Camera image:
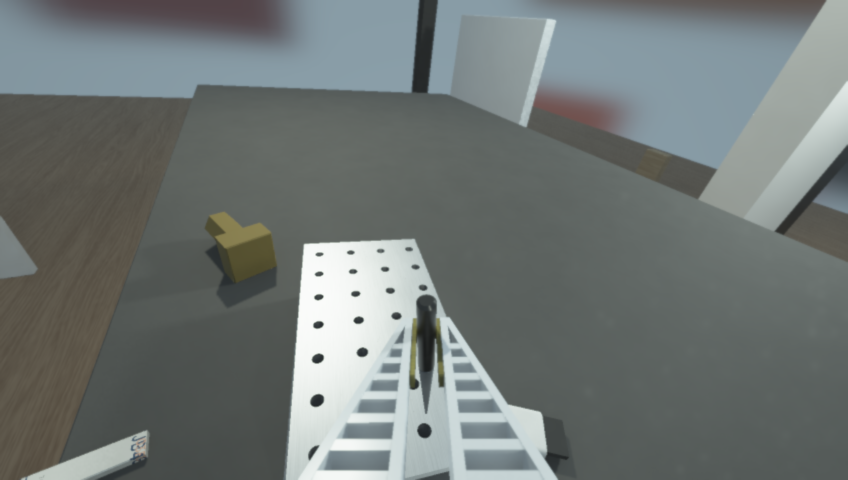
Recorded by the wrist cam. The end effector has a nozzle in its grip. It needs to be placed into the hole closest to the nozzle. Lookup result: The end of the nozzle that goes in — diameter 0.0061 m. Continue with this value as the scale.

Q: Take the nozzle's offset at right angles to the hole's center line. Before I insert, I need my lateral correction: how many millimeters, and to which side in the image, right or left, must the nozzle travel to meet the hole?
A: 1.0 mm, right
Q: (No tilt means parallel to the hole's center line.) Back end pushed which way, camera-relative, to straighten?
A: Away from the camera.
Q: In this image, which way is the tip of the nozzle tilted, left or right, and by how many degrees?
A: Right, 4.8 degrees
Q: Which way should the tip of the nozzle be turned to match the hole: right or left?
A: Left
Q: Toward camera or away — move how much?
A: 2.1 mm away from the camera.
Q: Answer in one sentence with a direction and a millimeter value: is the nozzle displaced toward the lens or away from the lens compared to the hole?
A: It is displaced 2.1 mm toward the lens.
